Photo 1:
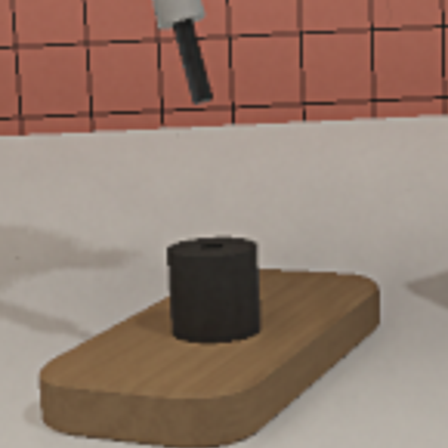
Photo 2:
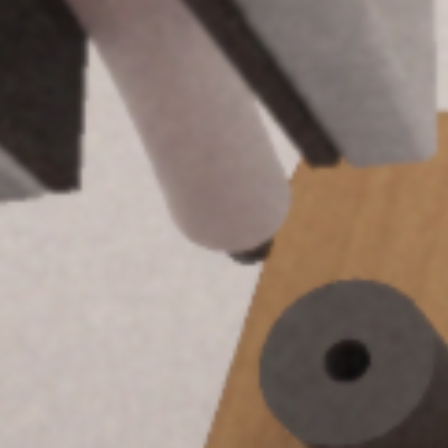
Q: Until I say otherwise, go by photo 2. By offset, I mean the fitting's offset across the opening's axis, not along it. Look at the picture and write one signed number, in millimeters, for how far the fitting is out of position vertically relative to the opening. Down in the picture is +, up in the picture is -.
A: -1.0 mm
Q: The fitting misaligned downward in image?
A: No
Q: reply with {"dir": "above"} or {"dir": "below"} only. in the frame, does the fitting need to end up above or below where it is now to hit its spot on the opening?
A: {"dir": "below"}
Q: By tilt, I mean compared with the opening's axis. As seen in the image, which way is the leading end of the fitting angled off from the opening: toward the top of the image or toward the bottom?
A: top
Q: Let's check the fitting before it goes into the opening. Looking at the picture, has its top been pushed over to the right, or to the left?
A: Right
